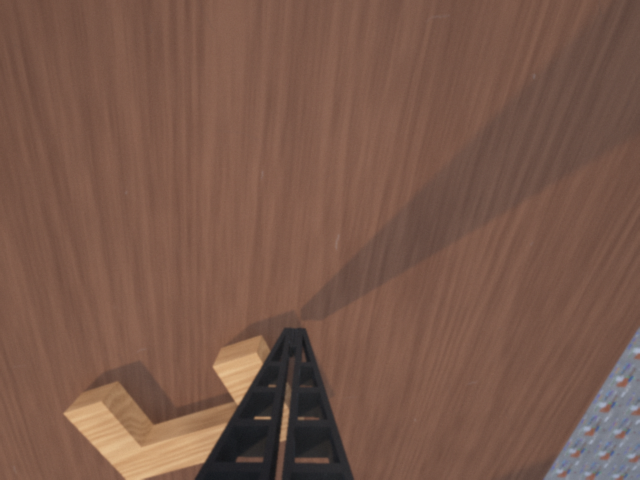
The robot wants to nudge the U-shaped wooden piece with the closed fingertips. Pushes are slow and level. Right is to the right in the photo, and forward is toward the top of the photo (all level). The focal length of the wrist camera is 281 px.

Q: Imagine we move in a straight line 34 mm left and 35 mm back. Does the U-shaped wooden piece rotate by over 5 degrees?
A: No
